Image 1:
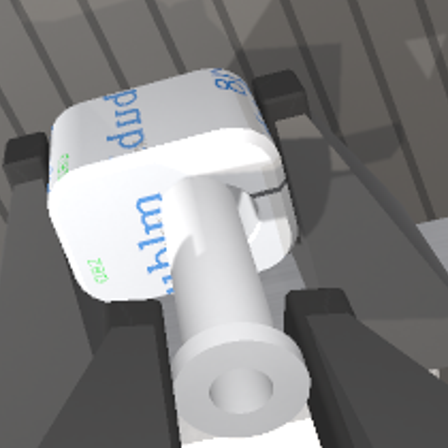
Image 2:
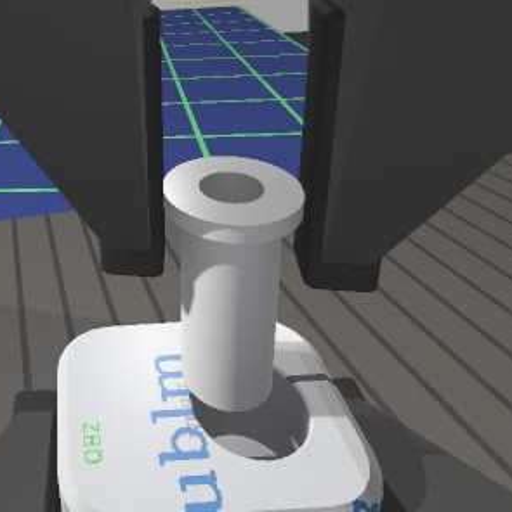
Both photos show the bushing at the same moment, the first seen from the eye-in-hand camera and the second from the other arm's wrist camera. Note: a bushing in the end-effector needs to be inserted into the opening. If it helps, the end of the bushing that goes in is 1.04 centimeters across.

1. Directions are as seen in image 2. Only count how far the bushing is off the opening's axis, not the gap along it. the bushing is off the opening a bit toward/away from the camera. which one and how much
away, 3 mm
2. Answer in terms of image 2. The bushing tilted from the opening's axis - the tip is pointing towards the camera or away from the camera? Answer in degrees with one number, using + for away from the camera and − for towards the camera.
-0.8
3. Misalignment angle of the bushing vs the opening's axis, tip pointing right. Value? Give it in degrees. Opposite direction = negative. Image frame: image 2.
+1.1
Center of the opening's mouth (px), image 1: x=214, y=222
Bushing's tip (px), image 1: x=197, y=207
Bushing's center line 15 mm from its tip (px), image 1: x=220, y=300
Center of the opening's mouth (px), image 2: x=249, y=403
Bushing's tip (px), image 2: x=225, y=373
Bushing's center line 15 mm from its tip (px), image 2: x=228, y=270
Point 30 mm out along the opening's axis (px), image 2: x=267, y=172
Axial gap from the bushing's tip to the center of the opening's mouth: 0 mm
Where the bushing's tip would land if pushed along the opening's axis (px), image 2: x=225, y=376
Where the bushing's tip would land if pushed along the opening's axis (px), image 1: x=197, y=204
